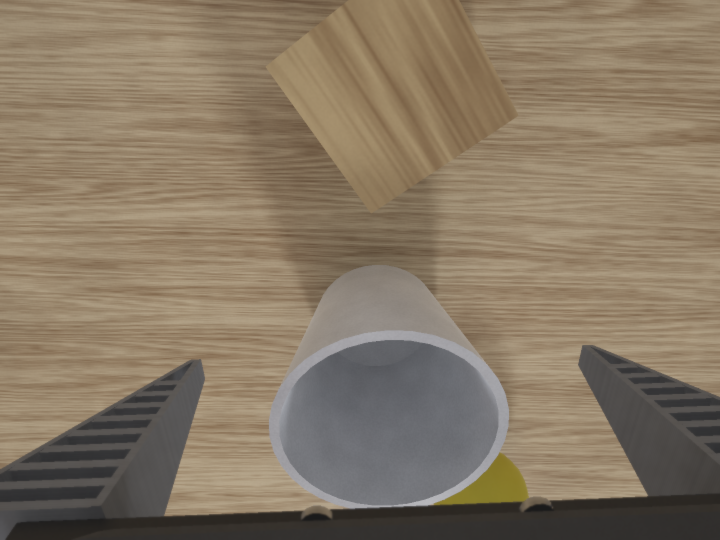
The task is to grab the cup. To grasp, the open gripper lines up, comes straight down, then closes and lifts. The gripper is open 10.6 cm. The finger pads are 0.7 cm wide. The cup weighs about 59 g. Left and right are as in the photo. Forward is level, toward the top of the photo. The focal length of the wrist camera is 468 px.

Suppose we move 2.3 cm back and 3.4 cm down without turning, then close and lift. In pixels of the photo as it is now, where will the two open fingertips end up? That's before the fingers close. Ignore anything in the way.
(237, 360) and (525, 350)

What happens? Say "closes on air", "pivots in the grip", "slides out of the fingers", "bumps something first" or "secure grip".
secure grip

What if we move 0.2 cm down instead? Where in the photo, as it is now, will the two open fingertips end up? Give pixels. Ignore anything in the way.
(204, 365) and (577, 351)

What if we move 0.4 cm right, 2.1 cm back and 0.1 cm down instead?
(229, 421) and (578, 407)

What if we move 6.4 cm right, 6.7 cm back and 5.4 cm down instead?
(402, 411) and (636, 402)

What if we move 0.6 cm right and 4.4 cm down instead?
(253, 293) and (543, 283)

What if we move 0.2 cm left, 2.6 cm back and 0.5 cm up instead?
(206, 449) and (564, 435)

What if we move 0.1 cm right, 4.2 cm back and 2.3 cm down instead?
(239, 424) and (530, 413)
